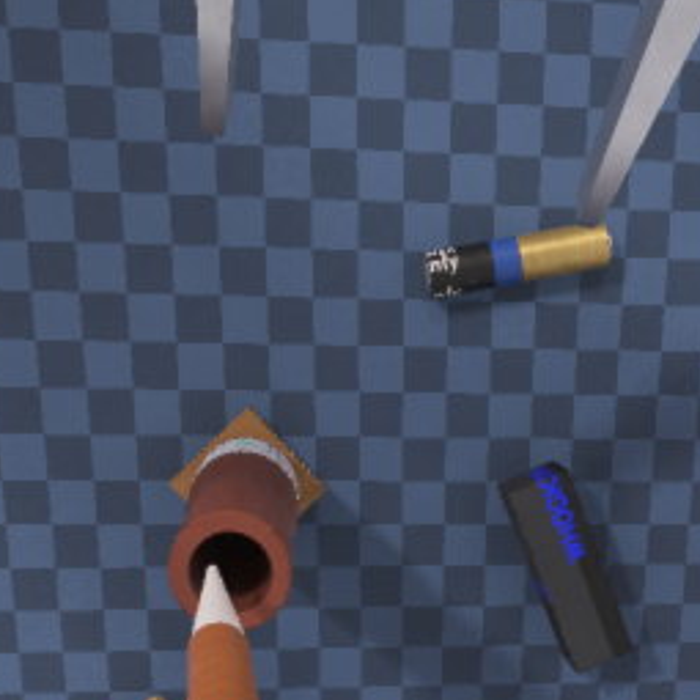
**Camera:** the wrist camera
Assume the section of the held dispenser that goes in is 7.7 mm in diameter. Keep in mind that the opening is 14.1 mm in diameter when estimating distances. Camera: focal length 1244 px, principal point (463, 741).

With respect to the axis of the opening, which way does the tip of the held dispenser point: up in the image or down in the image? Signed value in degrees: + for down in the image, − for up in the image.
-1.4
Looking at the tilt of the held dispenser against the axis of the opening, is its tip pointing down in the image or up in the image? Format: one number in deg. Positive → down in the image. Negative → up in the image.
-1.4
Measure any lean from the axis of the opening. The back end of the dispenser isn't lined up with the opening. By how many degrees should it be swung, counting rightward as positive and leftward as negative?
-4.0°
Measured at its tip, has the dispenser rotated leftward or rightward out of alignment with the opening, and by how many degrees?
Leftward, 4.0°
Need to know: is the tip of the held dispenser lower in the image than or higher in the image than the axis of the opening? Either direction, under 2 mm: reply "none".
none
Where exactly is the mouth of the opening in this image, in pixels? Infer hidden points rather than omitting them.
(230, 572)
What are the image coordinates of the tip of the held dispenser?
(212, 569)
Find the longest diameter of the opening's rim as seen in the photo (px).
85 px
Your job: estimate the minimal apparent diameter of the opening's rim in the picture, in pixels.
81 px
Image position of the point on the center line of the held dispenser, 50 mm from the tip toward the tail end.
(219, 654)
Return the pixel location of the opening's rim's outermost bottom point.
(233, 613)
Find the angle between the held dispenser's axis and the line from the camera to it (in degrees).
12.7°
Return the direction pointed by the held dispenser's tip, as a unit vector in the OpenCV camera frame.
[-0.20, -0.35, 0.92]
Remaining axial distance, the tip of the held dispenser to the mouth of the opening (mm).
Can't tell exactly from nearly end-on: about 0 to 20 mm. A look from the side would help.
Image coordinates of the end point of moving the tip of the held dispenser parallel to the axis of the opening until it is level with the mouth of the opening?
(212, 569)
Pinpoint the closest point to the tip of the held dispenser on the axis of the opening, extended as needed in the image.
(230, 573)
